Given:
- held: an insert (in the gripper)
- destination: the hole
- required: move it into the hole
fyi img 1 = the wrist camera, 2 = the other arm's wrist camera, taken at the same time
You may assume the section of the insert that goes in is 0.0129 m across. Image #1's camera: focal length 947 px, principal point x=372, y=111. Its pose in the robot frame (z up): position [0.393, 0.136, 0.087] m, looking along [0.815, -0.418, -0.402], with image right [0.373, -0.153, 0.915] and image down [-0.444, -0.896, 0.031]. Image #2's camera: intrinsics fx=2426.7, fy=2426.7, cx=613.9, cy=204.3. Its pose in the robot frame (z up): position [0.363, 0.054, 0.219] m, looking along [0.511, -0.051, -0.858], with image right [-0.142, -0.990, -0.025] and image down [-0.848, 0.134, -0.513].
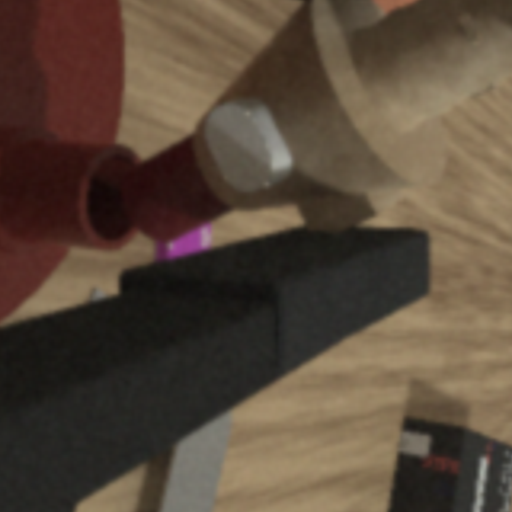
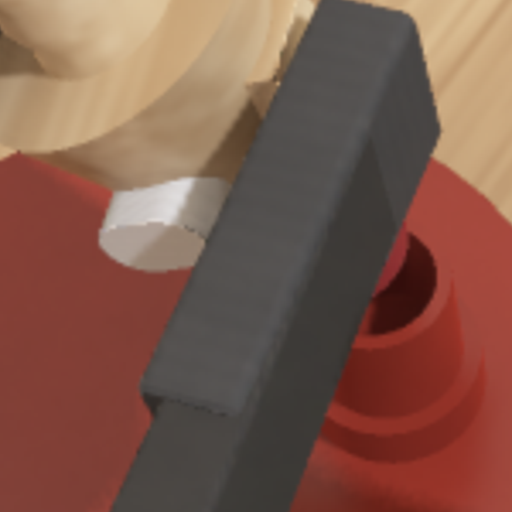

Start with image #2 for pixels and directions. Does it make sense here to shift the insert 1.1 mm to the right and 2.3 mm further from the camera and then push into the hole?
Not yet. Swing the insert's rear end 24 degrees to the right and 13 degrees nearer to the camera, pivoting on its tip. Then make that move, and guide it straight in.
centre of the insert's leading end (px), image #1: x=152, y=204
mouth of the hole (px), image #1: x=115, y=197
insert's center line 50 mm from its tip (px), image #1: x=426, y=56
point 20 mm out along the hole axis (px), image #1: x=223, y=206
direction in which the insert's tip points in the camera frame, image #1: [-0.81, 0.43, 0.40]
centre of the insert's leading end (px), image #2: x=358, y=258
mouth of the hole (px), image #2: x=373, y=279
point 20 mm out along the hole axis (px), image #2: x=351, y=183
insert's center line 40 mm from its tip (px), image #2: x=125, y=33
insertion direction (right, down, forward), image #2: [0.03, 0.51, 0.86]
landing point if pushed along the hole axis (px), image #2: x=367, y=299
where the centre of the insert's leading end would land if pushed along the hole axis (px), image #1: x=105, y=200
